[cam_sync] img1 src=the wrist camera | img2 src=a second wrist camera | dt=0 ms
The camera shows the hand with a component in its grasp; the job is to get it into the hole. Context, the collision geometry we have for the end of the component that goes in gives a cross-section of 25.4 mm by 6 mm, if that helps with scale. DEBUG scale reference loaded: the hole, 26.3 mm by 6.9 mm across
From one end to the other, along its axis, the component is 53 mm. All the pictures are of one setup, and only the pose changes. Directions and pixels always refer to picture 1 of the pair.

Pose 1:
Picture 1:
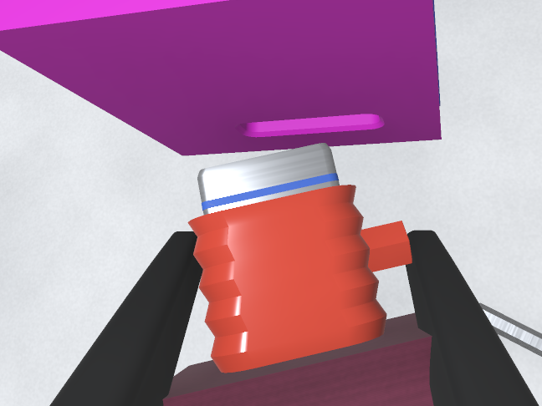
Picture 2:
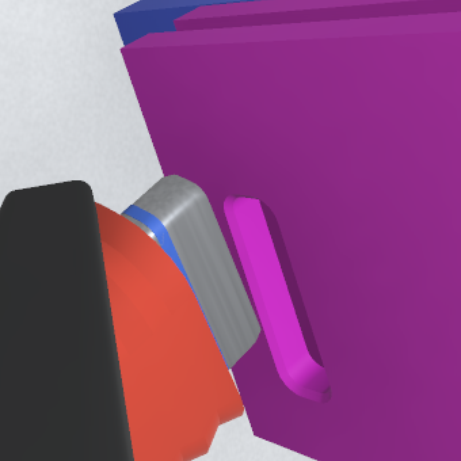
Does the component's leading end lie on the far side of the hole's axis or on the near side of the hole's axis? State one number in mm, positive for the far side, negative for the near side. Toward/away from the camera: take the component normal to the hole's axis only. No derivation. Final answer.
3.7

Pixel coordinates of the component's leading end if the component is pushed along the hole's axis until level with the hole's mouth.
[265, 131]

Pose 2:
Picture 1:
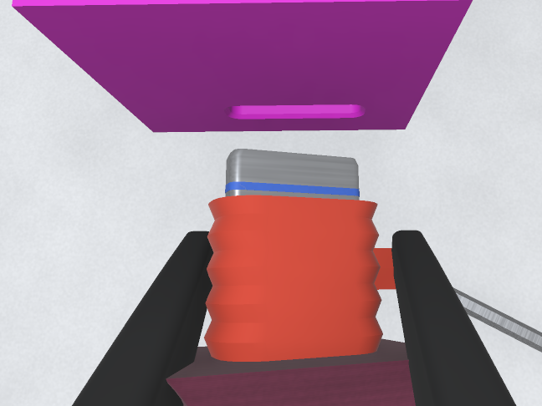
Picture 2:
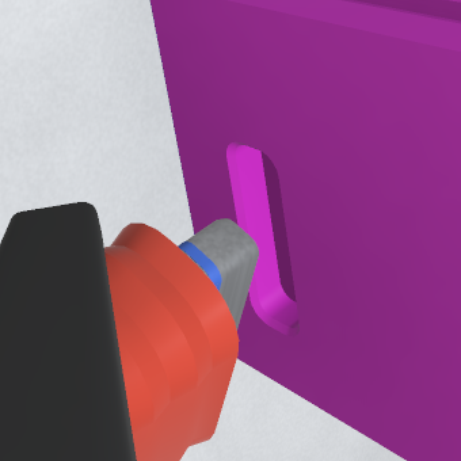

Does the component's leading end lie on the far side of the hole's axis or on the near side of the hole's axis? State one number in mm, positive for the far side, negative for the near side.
-3.1

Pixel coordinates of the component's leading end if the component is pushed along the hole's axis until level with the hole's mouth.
[294, 107]

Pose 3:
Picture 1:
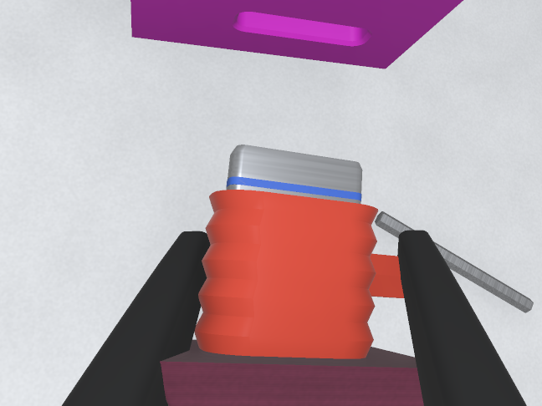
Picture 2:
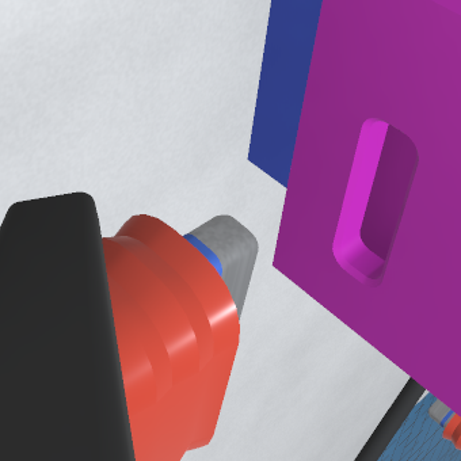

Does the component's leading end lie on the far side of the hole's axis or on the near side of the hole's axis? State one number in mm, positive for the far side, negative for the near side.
1.8

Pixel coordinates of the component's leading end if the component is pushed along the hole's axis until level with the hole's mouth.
[298, 34]

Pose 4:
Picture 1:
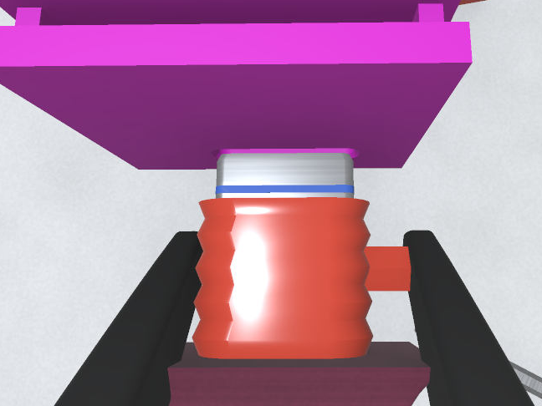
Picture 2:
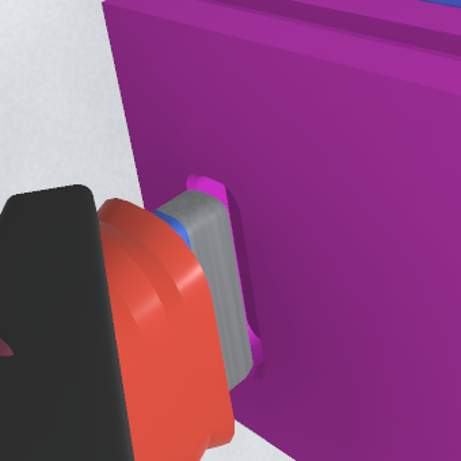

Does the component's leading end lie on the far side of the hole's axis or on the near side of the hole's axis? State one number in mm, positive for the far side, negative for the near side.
0.0

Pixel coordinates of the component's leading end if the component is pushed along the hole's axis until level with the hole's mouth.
[285, 154]

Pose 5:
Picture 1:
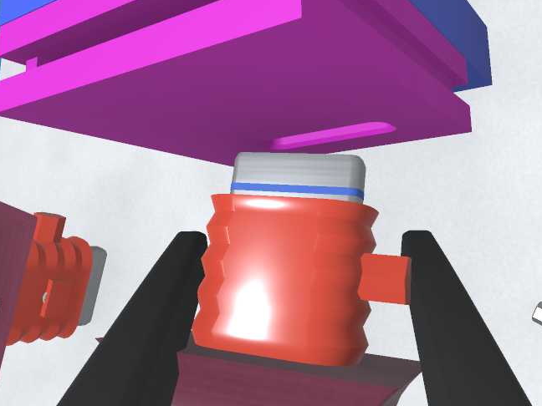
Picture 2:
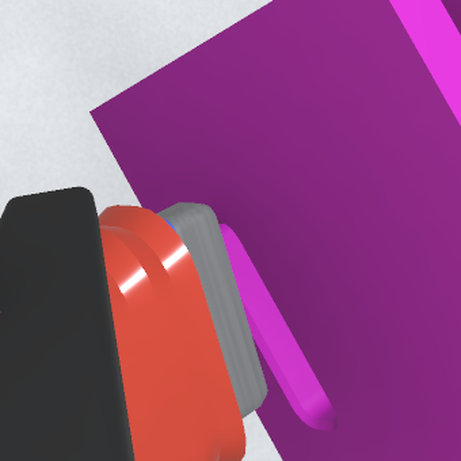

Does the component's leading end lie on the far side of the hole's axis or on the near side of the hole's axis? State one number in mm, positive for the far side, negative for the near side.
2.8

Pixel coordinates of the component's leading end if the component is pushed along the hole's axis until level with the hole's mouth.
[299, 141]

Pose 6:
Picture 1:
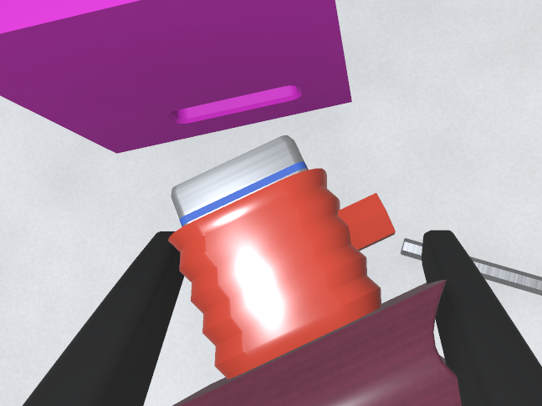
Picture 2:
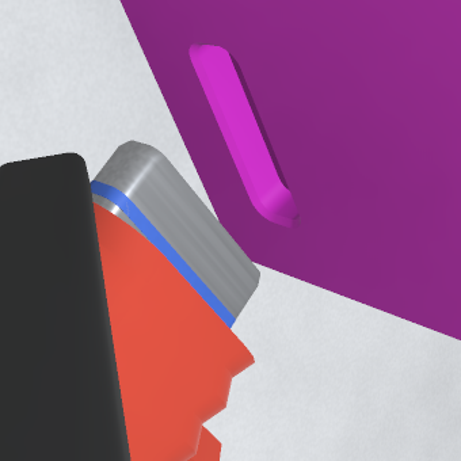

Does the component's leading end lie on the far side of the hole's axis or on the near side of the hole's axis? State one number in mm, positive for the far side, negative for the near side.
-4.9

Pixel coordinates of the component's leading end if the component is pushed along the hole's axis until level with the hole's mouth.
[221, 98]
